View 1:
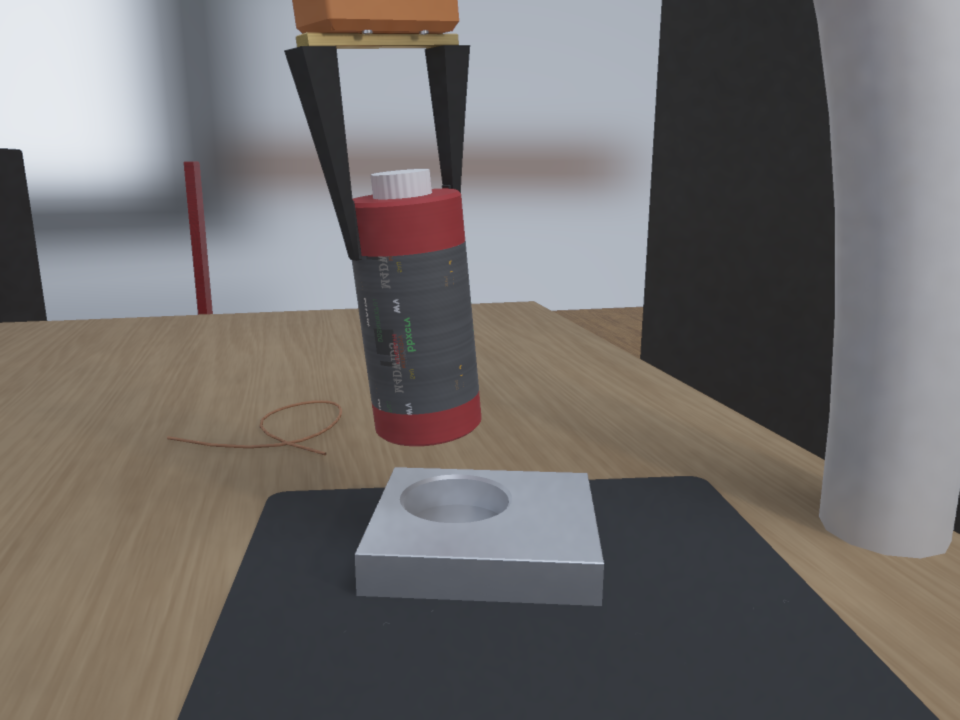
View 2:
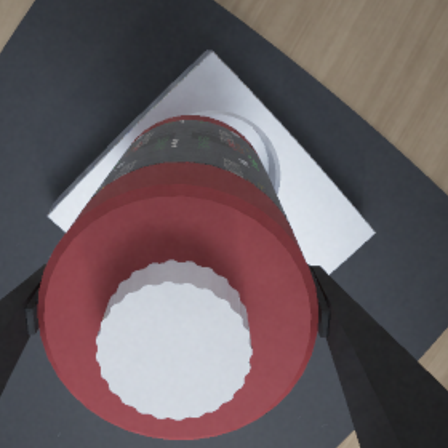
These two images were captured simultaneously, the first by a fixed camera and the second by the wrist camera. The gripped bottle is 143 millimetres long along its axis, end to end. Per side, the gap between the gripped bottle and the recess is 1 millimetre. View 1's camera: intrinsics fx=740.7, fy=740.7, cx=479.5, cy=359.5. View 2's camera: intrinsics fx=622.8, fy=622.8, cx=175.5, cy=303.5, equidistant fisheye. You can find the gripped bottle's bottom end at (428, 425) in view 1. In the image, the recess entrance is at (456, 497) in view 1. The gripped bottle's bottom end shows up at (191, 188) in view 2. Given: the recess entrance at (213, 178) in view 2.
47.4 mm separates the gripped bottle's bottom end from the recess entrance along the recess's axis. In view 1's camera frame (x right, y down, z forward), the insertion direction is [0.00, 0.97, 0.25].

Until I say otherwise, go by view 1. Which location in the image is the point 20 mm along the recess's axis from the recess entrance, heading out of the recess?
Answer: (456, 466)
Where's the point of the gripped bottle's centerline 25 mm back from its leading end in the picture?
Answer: (424, 384)
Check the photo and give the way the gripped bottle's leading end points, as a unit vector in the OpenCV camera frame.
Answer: [0.08, 0.95, 0.31]
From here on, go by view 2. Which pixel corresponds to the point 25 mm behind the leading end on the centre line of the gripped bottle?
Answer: (189, 203)
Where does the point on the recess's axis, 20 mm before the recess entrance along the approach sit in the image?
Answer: (218, 188)
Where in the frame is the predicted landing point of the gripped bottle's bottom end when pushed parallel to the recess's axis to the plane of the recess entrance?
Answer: (183, 165)
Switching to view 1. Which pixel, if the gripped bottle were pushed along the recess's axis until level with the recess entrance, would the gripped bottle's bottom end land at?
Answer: (430, 500)
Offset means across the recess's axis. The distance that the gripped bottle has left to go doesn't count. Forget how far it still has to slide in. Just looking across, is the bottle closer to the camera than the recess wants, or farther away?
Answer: closer
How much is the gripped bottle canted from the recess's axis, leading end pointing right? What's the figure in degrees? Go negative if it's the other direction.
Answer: 5
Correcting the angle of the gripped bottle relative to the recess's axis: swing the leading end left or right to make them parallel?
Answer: Left
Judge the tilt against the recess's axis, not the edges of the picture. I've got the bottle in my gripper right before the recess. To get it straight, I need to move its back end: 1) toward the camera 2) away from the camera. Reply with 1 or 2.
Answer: 2
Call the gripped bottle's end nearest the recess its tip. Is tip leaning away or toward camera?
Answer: away
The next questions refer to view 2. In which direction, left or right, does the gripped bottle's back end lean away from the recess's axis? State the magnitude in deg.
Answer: 6 degrees left
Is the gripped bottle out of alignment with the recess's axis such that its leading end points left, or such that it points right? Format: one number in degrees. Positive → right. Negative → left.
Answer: 6
